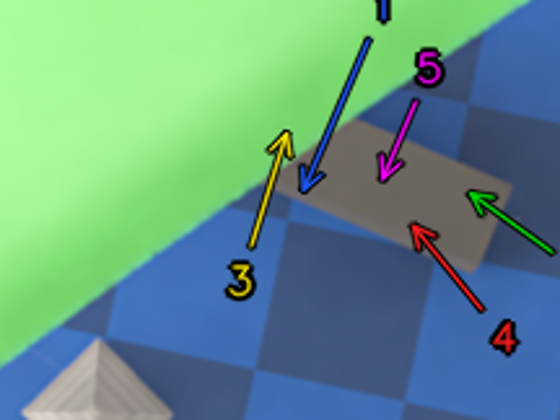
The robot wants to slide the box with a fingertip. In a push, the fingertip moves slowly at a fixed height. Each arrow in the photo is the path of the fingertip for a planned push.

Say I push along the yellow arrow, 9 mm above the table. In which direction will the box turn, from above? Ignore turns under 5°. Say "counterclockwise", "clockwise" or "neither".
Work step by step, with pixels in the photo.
The push goes from (251, 246) to (286, 133).
In the photo, it goes mostly up.
The center of mass is at (380, 183).
The push's line passes left of the center of mass.
Pushing up, left of the center of mass, turns it clockwise.
Answer: clockwise
